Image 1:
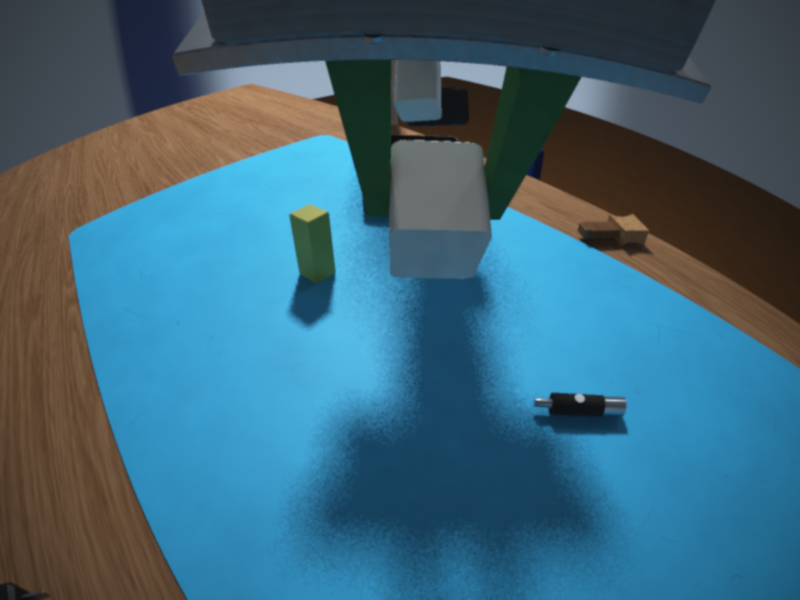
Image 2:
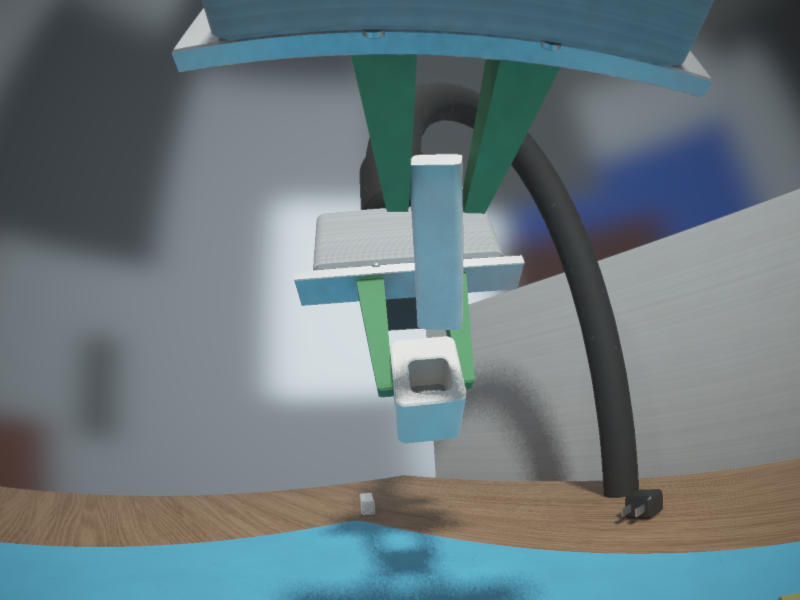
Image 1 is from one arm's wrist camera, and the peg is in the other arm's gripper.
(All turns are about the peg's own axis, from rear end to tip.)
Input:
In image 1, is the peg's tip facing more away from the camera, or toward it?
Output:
toward
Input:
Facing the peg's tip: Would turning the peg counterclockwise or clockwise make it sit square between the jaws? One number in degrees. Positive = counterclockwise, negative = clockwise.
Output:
-10
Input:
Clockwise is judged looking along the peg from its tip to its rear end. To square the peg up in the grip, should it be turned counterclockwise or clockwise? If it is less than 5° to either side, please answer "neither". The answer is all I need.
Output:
clockwise
